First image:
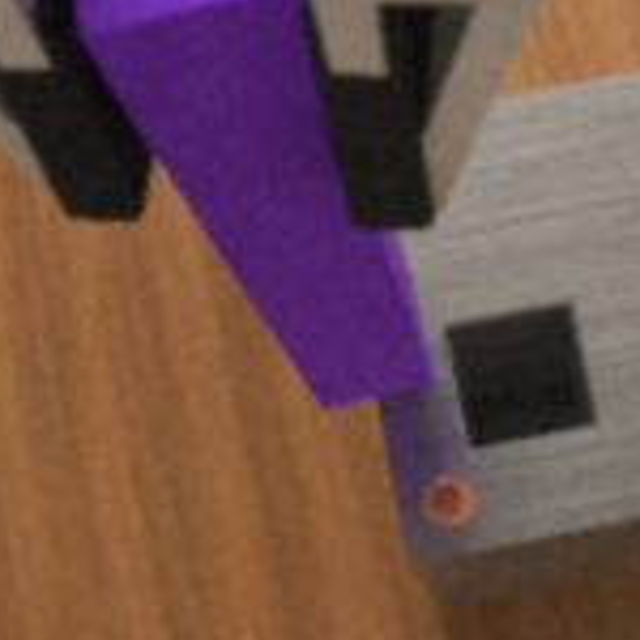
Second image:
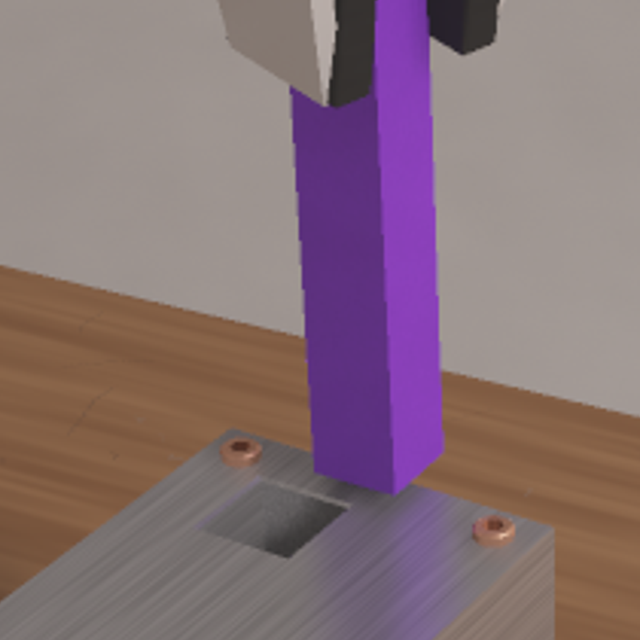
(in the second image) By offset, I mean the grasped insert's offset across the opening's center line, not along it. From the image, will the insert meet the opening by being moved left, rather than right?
Yes

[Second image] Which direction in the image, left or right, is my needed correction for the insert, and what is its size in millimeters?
Left, 13.7 mm

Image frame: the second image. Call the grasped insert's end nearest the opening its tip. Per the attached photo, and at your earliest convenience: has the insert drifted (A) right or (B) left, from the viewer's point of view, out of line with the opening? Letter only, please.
A

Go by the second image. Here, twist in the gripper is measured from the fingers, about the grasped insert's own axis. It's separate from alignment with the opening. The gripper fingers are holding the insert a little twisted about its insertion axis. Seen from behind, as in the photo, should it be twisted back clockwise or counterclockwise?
Clockwise

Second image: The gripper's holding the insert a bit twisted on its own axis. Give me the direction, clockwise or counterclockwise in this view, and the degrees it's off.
Counterclockwise, 16°

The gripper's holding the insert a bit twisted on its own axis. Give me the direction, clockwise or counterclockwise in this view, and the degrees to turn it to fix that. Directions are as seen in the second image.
Clockwise, 16°

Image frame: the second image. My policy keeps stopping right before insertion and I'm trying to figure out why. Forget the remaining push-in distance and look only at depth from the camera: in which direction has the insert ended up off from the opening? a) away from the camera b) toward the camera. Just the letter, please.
a
